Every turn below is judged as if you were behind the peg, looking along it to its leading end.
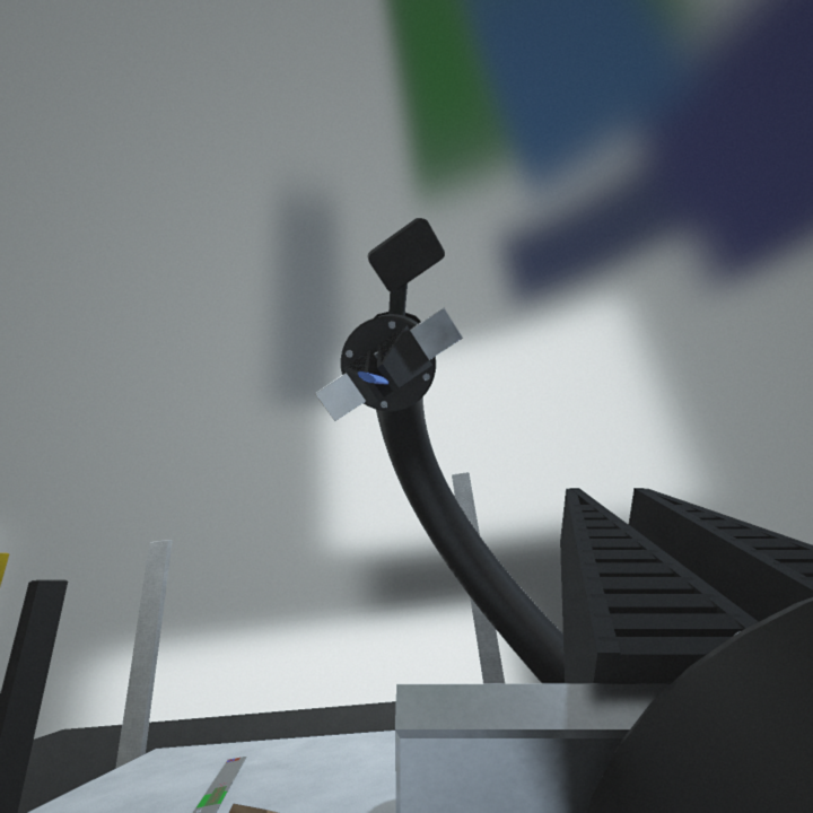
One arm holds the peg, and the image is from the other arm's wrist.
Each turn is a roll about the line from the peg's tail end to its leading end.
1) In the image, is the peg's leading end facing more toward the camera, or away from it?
toward

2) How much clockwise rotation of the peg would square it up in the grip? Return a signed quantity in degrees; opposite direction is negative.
-32

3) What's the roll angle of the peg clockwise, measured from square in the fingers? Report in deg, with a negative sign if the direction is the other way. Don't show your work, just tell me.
32
